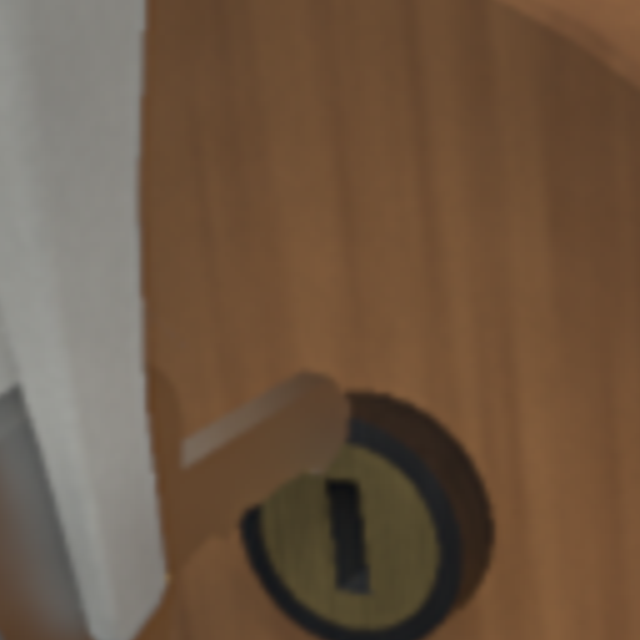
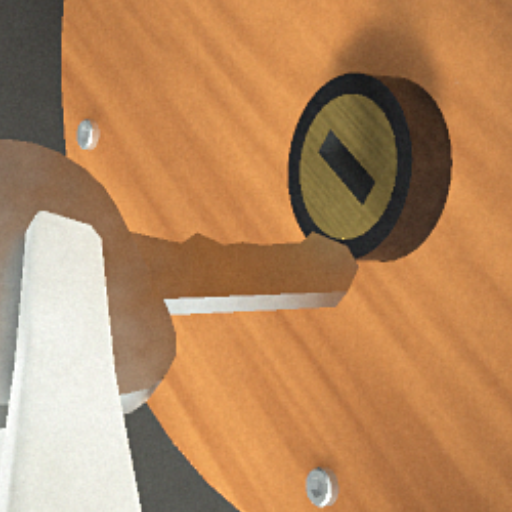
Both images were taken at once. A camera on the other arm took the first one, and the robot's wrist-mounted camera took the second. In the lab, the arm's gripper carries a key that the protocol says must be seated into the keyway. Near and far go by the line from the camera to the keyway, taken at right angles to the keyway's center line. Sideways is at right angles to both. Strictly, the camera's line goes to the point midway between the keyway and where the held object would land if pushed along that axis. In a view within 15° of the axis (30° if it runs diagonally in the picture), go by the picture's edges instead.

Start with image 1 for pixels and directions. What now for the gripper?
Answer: Tilt the key's tail end 2 deg farther from the camera, pivoting on its tip. Twist it 10 deg counterclockwise, as seen from its tail end. Move the key 7.1 mm down in the image and 9.1 mm farther from the camera. Then slide it straight in.
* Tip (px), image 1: (334, 416)
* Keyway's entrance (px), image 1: (348, 536)
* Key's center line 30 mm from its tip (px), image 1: (94, 568)
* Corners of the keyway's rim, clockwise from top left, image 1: (324, 476), (360, 480), (372, 595), (336, 591)
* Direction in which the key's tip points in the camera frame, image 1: [0.44, -0.37, 0.82]
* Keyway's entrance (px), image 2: (346, 166)
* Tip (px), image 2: (346, 263)
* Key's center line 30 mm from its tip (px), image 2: (61, 271)
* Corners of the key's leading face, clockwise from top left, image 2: (347, 246), (359, 266), (346, 281), (334, 261)
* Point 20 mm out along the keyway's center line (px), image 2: (173, 154)
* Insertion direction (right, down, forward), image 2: [0.86, 0.02, 0.51]
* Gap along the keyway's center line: 5.4 mm
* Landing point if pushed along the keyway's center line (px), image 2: (392, 265)
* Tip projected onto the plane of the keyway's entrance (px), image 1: (372, 389)

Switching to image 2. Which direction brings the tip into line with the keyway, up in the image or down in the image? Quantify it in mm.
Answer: Up, 9.0 mm

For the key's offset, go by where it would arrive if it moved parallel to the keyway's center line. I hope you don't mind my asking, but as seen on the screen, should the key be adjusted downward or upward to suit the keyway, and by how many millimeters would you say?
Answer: Upward, 9.0 mm
